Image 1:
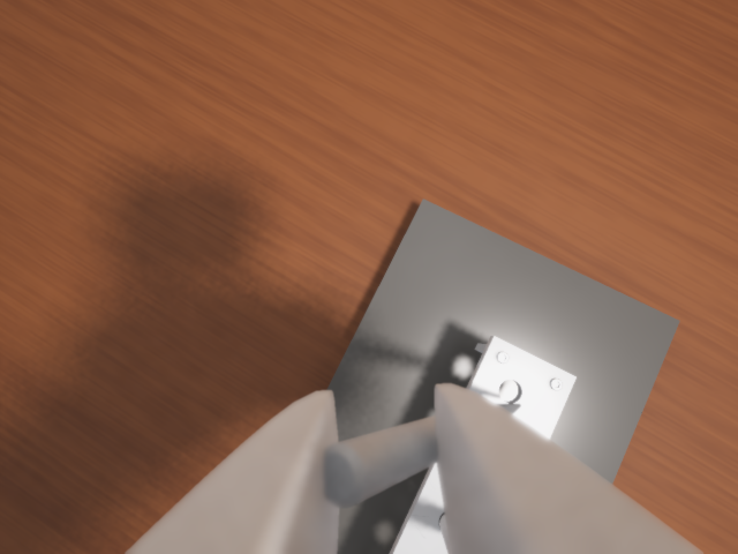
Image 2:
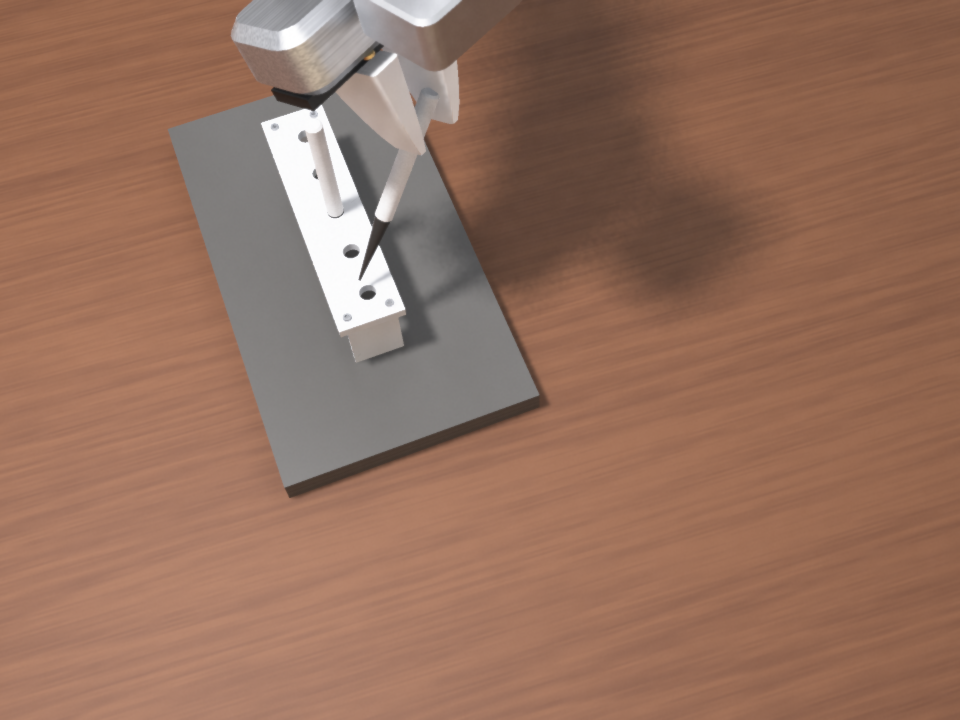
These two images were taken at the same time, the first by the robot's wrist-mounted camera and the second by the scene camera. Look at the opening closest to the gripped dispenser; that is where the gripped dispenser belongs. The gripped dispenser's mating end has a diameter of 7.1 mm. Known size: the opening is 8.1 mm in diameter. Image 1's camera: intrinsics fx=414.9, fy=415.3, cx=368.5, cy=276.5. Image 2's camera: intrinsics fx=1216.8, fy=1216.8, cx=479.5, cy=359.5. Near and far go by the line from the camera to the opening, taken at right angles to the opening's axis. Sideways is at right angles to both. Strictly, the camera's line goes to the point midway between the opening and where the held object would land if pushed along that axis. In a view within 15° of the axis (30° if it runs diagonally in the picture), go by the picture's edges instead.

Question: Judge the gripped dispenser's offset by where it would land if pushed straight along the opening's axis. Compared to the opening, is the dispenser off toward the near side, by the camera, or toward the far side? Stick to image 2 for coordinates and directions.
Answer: Toward the far side, 2.8 mm.
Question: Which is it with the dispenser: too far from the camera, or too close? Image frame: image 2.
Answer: Too far from the camera, 2.8 mm.
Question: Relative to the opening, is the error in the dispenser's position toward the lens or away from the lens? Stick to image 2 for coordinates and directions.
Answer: Away from the lens
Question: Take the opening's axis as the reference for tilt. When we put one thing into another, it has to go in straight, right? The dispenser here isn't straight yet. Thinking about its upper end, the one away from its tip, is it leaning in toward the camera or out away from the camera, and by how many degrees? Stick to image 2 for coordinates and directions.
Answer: Out away from the camera, 16 degrees.
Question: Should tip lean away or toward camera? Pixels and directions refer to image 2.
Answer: away
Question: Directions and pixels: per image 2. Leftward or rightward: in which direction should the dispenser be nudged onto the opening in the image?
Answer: Rightward
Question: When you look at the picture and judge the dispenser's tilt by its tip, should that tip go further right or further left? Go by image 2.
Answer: The tip should go further right.
